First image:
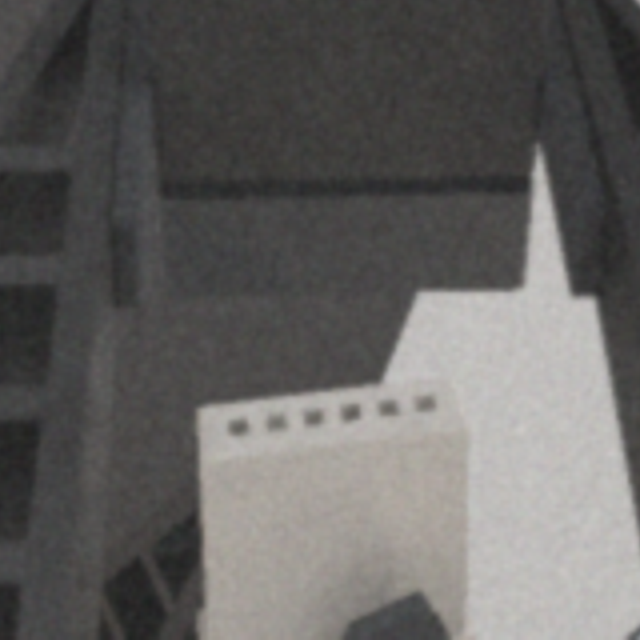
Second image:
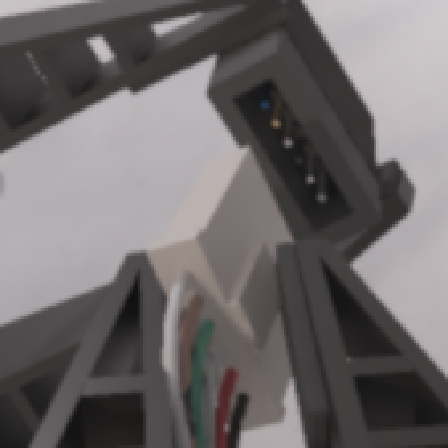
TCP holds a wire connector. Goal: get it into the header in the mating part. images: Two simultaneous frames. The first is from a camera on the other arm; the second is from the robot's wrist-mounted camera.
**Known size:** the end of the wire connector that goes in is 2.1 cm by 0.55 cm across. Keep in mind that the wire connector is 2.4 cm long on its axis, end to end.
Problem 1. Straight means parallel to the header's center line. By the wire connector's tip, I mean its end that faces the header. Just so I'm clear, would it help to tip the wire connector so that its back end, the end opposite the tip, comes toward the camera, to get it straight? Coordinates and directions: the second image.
Yes
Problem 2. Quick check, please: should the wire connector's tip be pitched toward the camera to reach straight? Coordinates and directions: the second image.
No
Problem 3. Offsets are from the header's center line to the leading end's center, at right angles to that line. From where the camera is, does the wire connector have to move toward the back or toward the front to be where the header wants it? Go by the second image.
front
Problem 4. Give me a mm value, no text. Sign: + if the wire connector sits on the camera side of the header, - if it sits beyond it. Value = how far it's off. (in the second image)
-2.6
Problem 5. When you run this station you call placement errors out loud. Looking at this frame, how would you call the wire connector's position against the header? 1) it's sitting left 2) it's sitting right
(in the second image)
1
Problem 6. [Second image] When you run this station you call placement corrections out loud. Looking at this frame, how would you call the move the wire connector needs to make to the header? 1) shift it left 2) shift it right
2
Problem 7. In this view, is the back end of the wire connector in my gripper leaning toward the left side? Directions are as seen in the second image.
Yes
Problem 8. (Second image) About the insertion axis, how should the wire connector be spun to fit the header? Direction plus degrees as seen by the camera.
CCW 7°
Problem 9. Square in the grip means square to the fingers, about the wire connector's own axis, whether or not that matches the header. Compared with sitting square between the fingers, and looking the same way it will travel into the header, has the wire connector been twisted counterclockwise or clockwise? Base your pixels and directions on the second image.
counterclockwise
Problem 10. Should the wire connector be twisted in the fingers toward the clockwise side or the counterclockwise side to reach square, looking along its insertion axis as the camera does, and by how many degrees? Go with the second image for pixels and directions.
the clockwise side, 22 degrees
